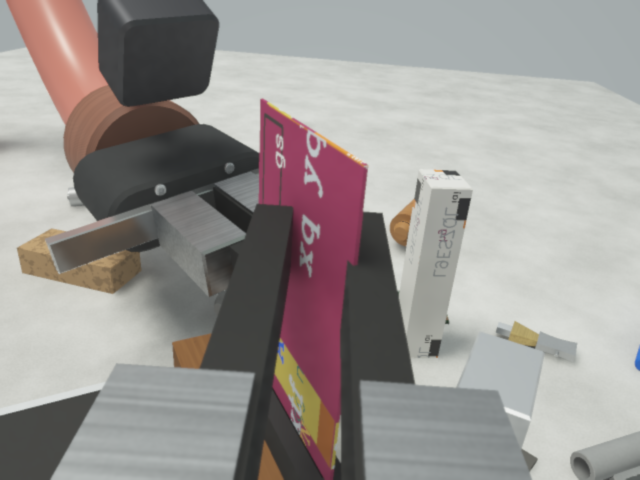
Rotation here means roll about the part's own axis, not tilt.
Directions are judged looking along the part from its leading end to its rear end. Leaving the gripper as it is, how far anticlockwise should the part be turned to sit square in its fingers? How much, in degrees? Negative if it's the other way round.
+28
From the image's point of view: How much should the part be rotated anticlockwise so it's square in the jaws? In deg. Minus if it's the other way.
-28
